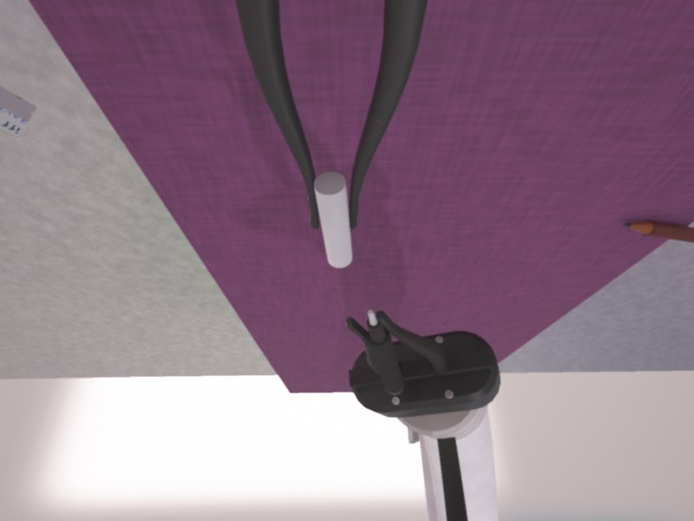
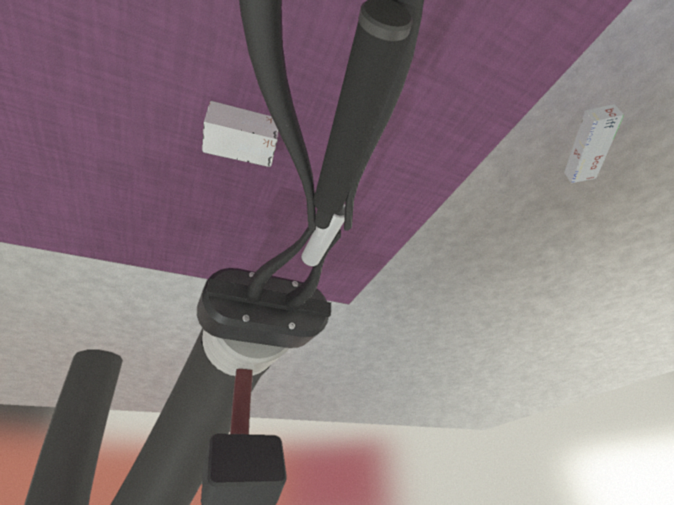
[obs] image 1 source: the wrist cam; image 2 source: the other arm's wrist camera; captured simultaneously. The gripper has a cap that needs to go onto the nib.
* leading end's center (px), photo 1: (340, 257)
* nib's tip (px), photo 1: (370, 311)
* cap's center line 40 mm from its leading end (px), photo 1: (331, 195)
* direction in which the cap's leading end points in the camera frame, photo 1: [0.06, 0.54, 0.84]
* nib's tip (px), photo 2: (318, 234)
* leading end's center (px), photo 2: (338, 208)
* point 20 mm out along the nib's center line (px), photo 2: (311, 256)
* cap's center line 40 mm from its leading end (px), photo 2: (313, 252)
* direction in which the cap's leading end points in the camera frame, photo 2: [0.35, -0.53, -0.78]
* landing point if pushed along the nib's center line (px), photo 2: (343, 195)
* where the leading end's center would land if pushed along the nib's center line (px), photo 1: (345, 271)
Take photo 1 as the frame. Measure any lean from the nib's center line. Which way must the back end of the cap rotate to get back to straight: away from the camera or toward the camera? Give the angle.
Away from the camera, 6.6°
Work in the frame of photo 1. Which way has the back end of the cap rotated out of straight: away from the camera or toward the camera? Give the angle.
Toward the camera, 6.6°
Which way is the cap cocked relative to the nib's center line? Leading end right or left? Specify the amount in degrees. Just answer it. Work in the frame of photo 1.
left, 7.0°
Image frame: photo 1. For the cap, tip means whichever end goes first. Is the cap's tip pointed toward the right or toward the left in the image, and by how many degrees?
Toward the left, 7.0°
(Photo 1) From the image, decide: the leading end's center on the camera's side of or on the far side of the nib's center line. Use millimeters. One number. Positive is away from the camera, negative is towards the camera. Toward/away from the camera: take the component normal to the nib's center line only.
24.6
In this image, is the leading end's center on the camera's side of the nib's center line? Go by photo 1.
no
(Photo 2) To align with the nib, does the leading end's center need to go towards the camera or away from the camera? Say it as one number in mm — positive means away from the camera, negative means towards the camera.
-24.5
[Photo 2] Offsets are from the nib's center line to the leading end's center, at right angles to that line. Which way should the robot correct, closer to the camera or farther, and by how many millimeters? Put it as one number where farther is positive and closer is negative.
-24.5 mm
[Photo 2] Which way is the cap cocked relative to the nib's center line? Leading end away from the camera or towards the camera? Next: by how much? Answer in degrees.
away, 6.6°
